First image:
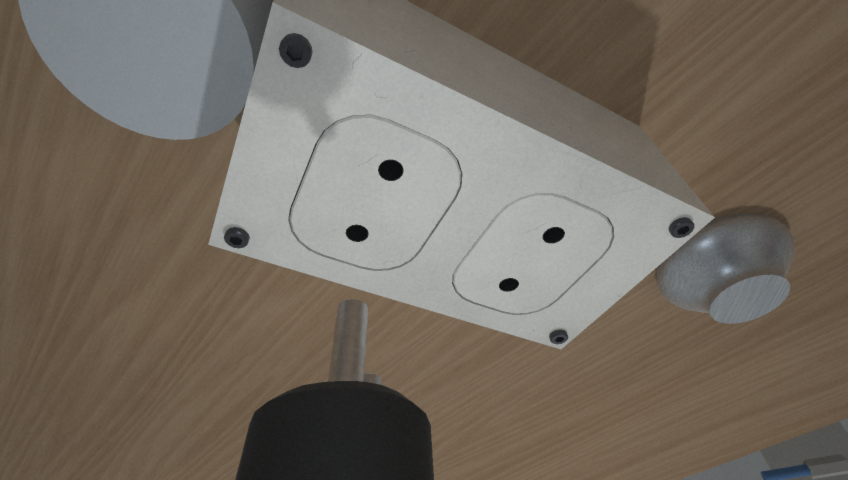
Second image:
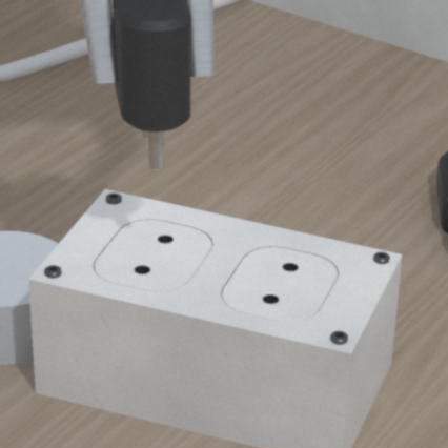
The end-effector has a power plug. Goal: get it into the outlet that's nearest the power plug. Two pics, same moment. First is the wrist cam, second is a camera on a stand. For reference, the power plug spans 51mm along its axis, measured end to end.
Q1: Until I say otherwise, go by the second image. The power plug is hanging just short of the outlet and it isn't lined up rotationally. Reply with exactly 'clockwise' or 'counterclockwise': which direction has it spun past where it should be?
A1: counterclockwise

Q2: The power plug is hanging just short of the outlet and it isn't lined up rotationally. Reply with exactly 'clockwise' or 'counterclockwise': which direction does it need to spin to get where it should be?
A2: clockwise
